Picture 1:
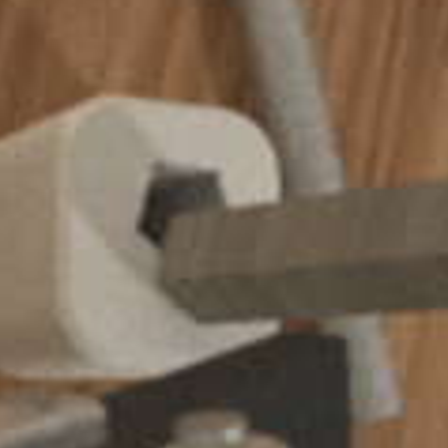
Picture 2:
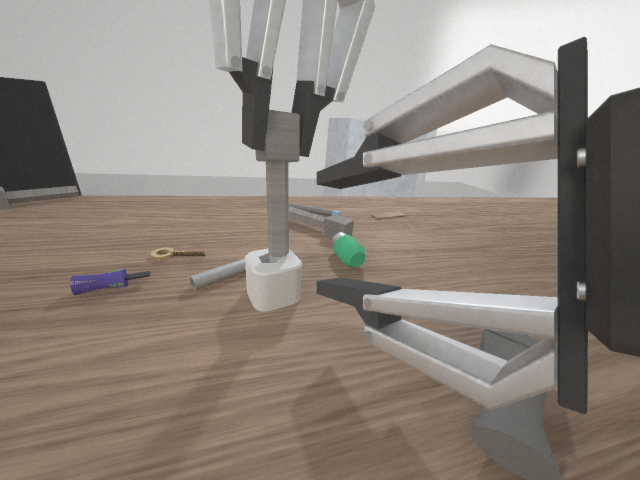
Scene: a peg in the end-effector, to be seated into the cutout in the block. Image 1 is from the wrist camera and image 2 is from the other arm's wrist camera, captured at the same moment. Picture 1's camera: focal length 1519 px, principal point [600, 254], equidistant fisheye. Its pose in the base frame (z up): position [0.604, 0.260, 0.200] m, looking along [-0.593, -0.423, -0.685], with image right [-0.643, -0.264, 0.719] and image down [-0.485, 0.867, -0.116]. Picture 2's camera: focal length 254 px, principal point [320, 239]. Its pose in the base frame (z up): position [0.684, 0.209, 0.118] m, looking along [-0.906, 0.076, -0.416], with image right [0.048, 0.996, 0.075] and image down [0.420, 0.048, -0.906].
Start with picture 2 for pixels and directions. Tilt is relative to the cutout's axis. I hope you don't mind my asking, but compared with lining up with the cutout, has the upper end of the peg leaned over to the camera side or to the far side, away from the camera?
Far side
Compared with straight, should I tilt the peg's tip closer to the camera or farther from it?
Farther from the camera.
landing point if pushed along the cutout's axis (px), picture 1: [188, 268]
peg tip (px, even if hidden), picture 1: [195, 266]
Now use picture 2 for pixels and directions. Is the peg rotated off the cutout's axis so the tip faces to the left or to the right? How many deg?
1.2° right
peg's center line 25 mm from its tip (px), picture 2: [278, 219]
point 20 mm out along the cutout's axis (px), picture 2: [269, 231]
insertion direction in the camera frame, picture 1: [-0.72, 0.12, 0.68]
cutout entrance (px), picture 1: [188, 215]
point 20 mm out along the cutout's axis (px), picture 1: [273, 193]
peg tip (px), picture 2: [278, 254]
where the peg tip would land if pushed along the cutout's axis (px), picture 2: [278, 256]
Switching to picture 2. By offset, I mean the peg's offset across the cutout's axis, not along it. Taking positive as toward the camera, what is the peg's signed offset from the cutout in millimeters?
-2.3 mm
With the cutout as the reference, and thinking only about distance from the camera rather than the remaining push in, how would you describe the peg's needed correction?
Closer to the camera
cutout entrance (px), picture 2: [269, 257]
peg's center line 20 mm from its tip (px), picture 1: [302, 255]
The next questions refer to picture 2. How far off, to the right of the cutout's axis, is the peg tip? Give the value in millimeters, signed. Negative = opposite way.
6.4
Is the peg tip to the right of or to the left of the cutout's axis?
right
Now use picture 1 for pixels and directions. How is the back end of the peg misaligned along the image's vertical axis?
Tilted down
